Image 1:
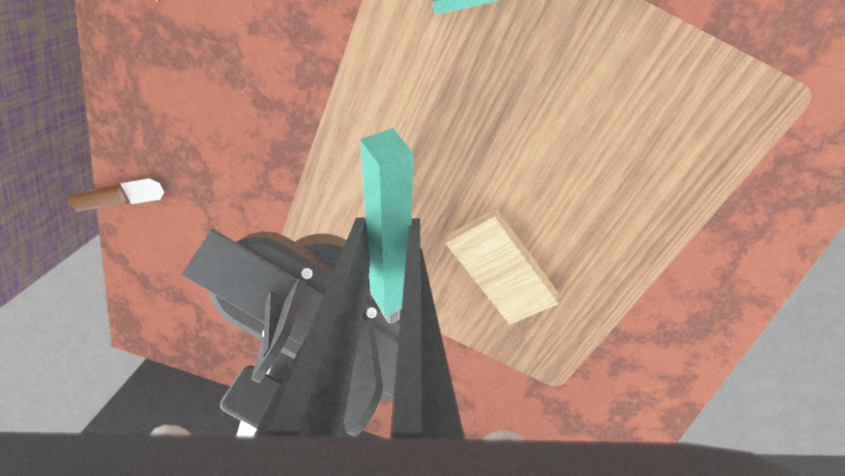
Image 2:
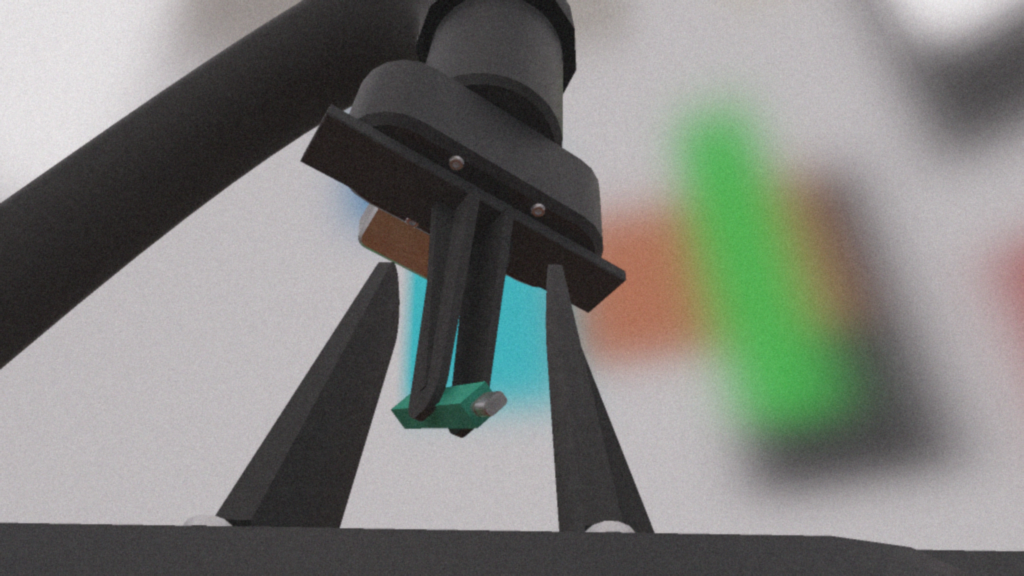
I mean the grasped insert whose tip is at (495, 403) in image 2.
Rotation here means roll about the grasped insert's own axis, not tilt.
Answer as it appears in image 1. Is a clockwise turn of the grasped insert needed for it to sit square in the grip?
yes
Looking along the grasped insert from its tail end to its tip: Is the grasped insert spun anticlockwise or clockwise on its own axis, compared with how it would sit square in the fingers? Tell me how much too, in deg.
anticlockwise, 31°
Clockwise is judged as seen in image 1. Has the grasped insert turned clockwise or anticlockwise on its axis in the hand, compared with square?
anticlockwise
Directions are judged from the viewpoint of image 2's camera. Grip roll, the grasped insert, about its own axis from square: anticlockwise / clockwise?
clockwise
